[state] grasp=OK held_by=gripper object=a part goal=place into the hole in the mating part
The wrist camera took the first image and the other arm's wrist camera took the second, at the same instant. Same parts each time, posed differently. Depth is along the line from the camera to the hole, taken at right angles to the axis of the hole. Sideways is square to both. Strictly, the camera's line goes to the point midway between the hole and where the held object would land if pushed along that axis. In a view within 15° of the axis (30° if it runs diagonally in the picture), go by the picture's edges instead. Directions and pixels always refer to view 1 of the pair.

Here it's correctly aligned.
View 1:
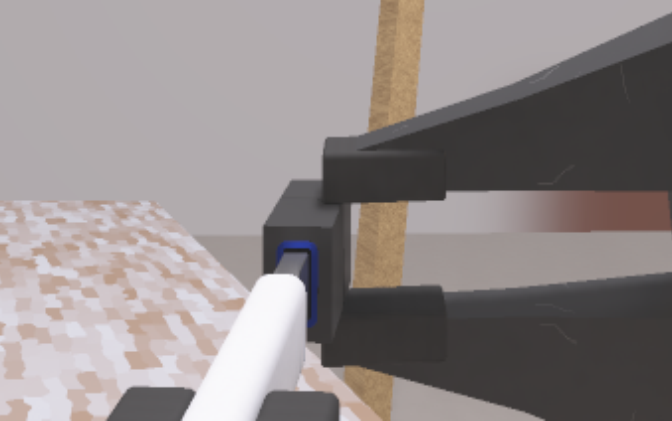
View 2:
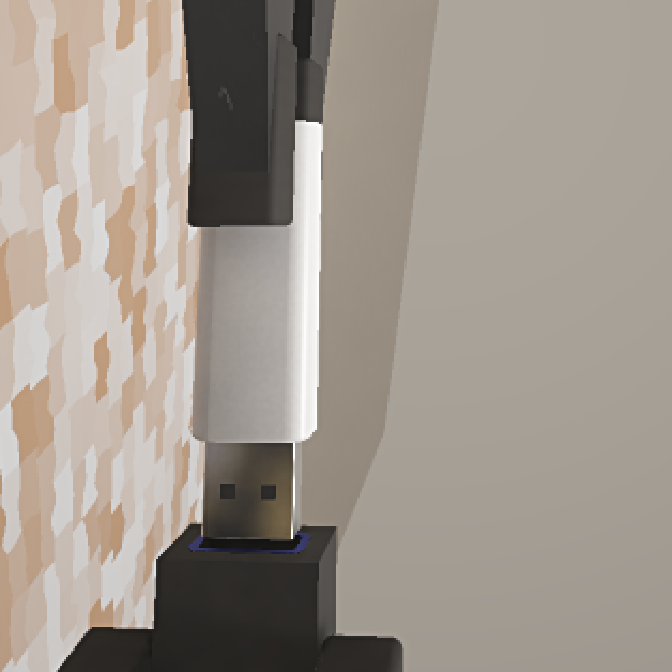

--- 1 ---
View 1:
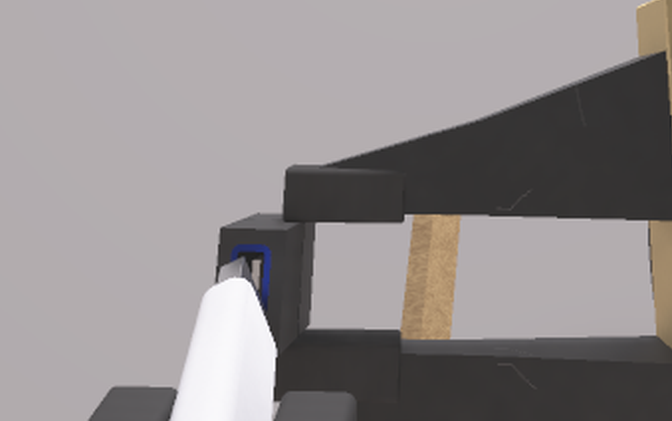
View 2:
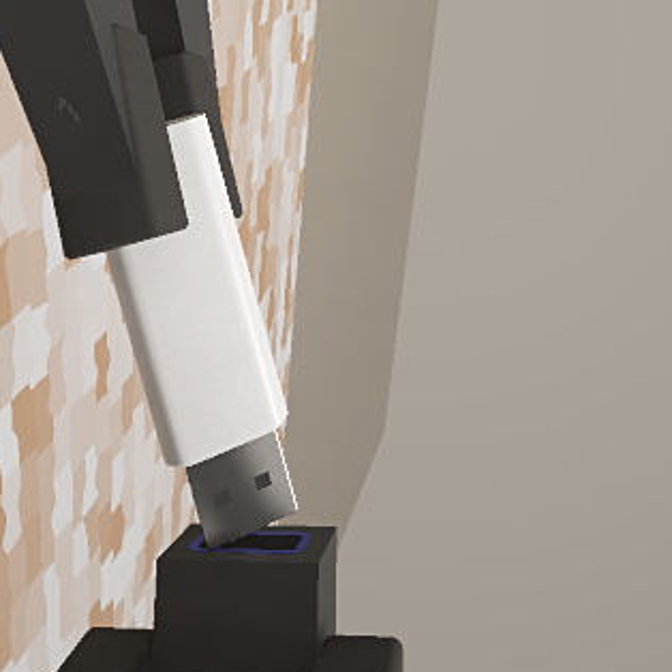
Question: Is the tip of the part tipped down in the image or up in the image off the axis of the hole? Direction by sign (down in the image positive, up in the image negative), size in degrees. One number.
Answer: -13.7
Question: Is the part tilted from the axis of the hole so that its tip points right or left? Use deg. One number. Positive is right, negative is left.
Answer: -14.2
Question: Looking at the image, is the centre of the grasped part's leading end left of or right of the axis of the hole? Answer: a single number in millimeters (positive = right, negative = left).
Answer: 0.0
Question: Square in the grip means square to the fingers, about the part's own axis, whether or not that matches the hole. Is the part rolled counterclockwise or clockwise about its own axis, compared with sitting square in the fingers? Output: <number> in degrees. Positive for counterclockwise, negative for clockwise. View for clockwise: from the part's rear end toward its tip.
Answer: 22.2
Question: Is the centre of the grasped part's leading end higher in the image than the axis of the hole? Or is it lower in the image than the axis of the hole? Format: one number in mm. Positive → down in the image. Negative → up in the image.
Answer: 0.0
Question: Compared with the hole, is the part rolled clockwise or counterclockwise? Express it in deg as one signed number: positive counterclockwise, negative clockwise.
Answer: 23.6
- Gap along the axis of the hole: 2.2 mm
